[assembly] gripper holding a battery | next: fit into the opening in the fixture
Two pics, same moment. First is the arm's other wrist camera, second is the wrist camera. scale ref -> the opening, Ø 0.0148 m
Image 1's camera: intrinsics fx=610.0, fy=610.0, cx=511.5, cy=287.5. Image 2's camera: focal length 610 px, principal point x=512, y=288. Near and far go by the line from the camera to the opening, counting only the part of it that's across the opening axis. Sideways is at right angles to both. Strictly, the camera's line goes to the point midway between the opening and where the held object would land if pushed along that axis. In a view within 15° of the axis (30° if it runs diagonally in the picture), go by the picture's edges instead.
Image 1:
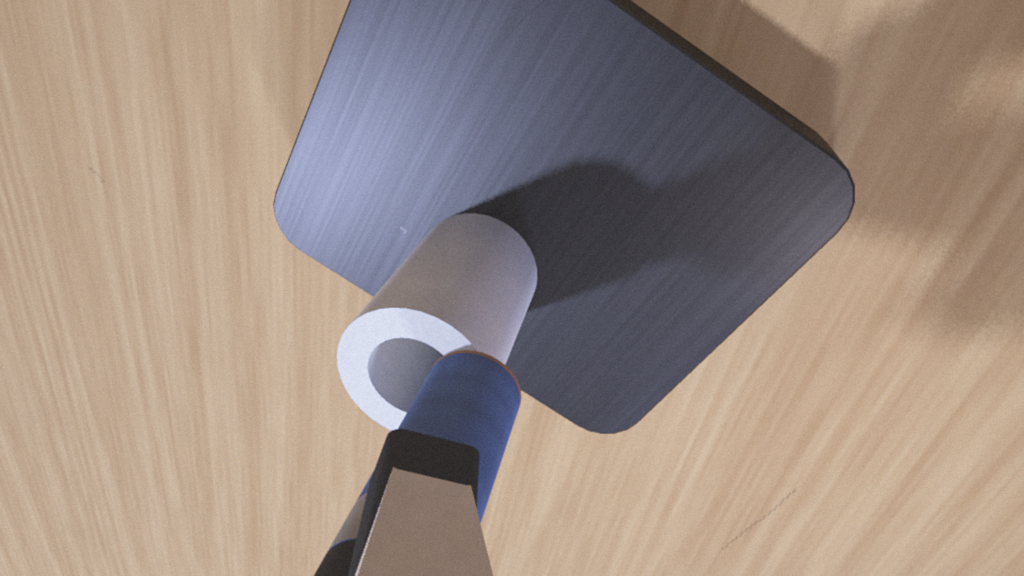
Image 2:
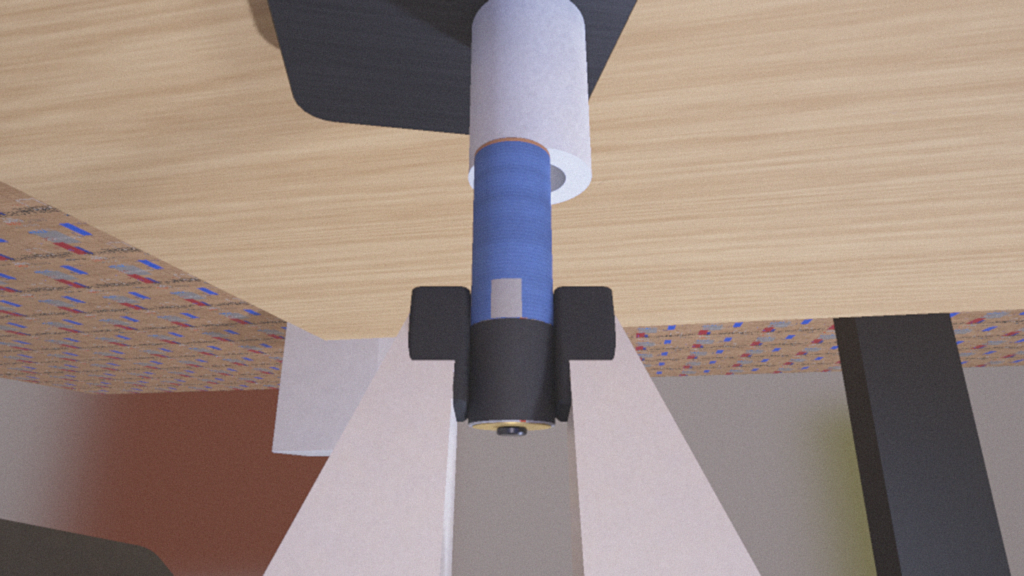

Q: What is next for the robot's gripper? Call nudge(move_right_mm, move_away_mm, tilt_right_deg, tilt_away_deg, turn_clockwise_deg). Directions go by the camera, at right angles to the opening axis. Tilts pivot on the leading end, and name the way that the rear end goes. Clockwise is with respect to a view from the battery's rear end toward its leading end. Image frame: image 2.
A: nudge(3.4, 9.5, 0, 0, 0)
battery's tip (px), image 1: x=475, y=388
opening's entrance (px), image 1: x=412, y=378
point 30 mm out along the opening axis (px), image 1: x=314, y=539
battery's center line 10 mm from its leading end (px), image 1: x=455, y=433
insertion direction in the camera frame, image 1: [0.22, -0.48, 0.85]
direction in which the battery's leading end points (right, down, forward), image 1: [0.22, -0.47, 0.85]
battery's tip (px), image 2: x=512, y=156
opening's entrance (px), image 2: x=529, y=179
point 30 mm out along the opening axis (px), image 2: x=531, y=322
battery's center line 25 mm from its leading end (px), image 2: x=512, y=281
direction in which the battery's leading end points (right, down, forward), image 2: [0.00, -0.95, 0.31]
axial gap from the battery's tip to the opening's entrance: 0 mm
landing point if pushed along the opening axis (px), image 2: x=512, y=155
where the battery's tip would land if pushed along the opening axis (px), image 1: x=475, y=387
